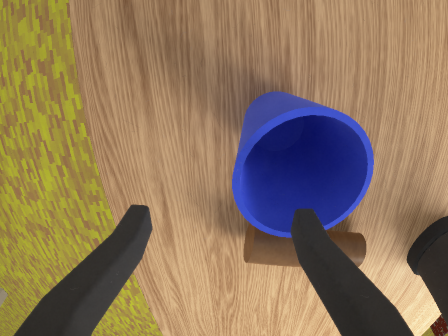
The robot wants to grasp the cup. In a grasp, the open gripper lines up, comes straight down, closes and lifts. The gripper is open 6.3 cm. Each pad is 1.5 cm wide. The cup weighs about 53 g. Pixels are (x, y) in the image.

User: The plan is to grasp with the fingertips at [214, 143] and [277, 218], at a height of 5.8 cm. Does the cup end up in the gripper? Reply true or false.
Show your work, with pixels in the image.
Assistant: Way in: clear.
The fingers overlap it by 2.6 cm from their tips.
They meet a corner or a slope.
That's too steep for friction to hold.
Answer: false
